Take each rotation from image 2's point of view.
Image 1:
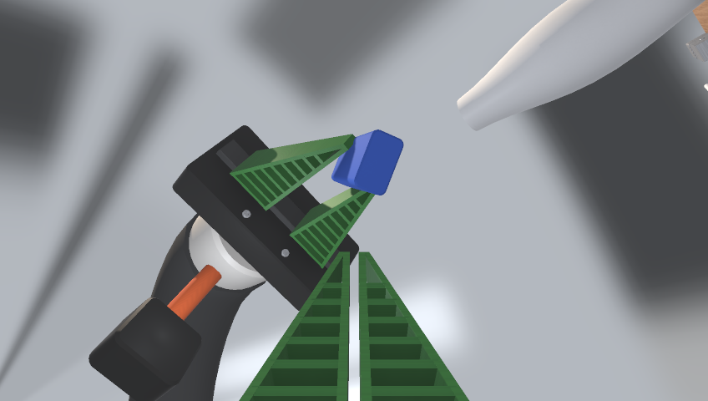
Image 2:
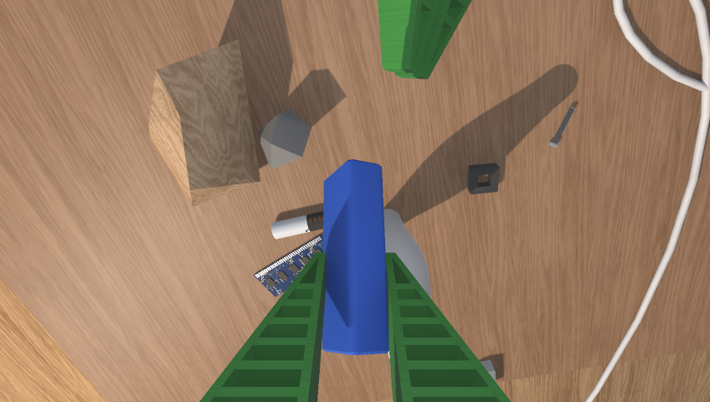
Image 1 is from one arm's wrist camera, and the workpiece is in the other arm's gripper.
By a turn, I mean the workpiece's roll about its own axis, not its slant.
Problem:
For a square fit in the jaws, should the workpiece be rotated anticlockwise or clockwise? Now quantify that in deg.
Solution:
Anticlockwise, 26.3°
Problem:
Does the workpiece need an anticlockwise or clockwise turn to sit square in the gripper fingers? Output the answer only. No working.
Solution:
Anticlockwise
